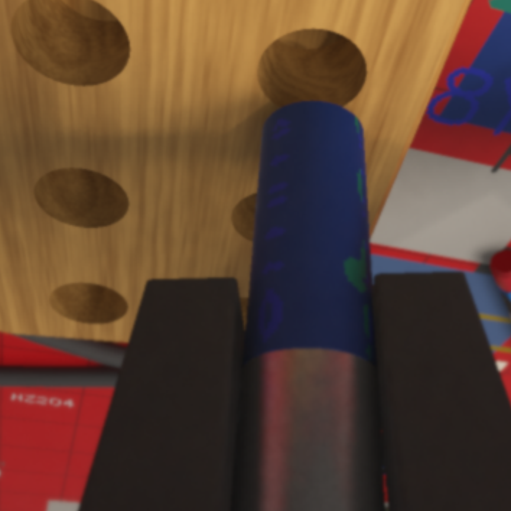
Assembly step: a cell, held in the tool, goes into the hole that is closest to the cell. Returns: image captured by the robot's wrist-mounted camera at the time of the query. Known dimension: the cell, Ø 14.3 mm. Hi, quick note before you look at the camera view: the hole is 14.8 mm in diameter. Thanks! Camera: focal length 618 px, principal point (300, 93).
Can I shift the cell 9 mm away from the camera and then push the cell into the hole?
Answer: Not yet. That move goes the wrong way. Swing the cell's back end 3 degrees right and 7 degrees toward the camera, pivoting on its leading end. Shift the cell 9 mm toward the camera. Then slide it straight in.

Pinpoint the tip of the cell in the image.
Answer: (312, 132)

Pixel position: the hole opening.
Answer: (312, 74)

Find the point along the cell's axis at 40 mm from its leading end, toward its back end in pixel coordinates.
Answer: (308, 452)

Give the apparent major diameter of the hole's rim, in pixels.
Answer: 110 px

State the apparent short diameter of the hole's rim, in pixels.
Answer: 86 px

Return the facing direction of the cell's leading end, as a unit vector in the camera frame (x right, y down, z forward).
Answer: [0.02, -0.73, 0.68]

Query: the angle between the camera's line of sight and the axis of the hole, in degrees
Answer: 39 degrees

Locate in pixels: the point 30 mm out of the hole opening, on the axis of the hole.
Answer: (321, 267)

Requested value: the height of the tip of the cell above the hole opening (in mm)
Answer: 2 mm
